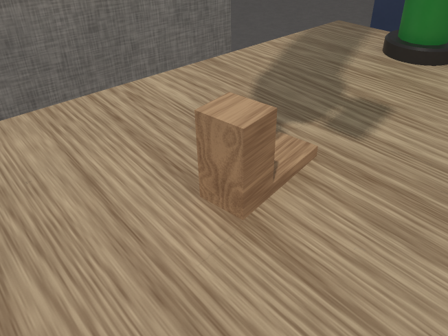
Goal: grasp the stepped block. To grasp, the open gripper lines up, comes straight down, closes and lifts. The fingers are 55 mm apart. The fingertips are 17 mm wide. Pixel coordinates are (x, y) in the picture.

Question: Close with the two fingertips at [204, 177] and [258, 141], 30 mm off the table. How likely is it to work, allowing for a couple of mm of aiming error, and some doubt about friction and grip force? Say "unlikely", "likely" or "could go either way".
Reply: likely
